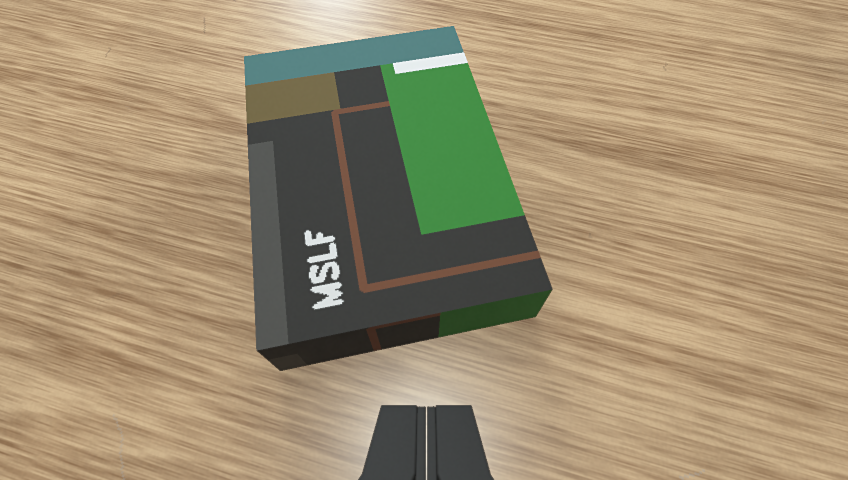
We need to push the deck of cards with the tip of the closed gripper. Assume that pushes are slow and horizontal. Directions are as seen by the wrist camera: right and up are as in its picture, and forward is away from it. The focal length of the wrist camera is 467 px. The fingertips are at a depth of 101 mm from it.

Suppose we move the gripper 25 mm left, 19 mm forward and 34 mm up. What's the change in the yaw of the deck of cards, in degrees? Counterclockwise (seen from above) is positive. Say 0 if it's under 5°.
-17
